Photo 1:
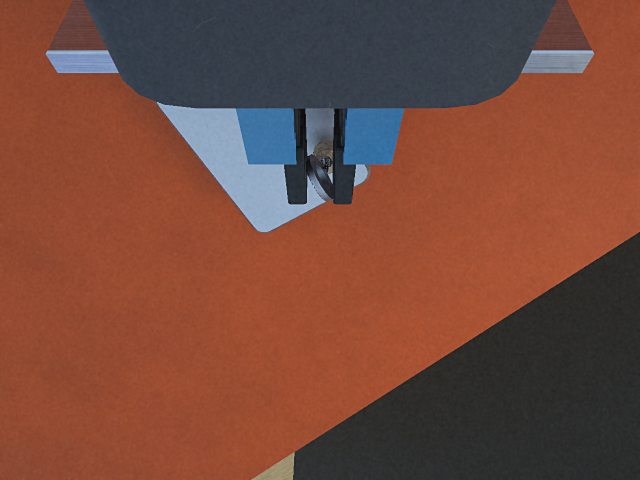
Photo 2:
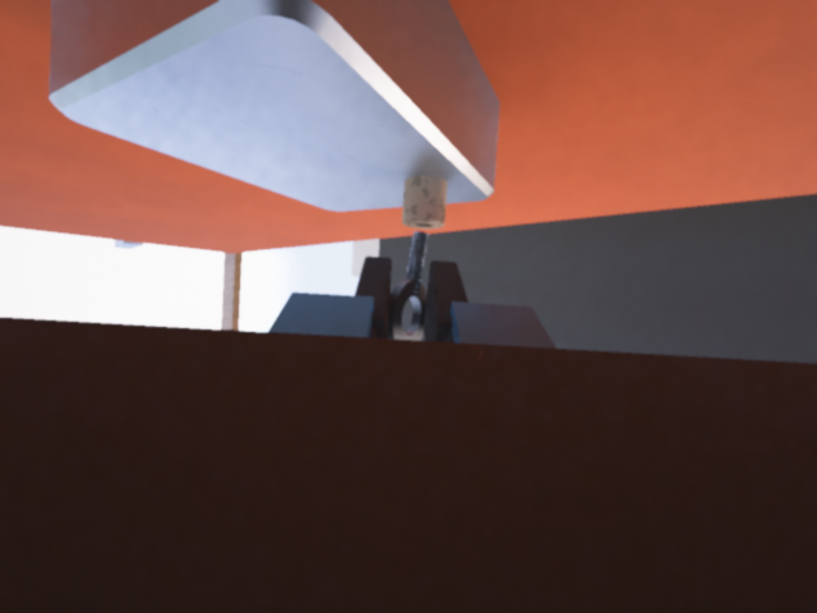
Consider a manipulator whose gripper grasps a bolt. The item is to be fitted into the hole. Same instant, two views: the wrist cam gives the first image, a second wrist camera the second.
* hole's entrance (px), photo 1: (326, 162)
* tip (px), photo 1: (325, 162)
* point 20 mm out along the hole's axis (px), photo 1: (327, 183)
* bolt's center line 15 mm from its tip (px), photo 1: (321, 173)
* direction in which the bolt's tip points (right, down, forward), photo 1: [0.11, -0.44, 0.89]
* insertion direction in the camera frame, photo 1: [0.00, -0.54, 0.84]
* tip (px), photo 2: (421, 233)
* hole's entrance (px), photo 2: (423, 225)
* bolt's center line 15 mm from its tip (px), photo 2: (411, 292)
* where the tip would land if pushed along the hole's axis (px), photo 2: (421, 224)
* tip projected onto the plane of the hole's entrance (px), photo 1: (325, 159)

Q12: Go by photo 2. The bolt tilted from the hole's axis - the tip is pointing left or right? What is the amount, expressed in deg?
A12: 6 degrees right

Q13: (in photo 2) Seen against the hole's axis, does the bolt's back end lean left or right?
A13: left

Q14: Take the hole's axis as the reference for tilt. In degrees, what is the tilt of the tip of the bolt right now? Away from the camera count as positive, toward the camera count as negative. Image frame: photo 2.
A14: +7°

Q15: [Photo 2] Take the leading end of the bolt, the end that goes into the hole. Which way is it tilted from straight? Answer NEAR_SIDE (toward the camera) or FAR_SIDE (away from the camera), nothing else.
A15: FAR_SIDE

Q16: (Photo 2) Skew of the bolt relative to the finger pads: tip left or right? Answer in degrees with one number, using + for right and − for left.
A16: 6

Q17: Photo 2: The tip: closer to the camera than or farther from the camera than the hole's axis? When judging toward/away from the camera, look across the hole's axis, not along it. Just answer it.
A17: closer

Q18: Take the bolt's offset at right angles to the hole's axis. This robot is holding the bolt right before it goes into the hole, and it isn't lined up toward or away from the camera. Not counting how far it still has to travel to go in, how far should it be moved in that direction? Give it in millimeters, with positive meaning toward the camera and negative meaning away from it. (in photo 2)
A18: -1.0 mm

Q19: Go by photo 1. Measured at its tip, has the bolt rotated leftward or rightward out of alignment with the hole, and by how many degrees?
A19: Rightward, 6°

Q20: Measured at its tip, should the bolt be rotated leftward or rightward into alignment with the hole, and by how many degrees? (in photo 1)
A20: Leftward, 6°

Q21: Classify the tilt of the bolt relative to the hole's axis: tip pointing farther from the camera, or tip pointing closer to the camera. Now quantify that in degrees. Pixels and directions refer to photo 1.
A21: 7 degrees farther

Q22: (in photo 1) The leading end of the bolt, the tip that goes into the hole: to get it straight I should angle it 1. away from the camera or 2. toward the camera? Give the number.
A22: 2
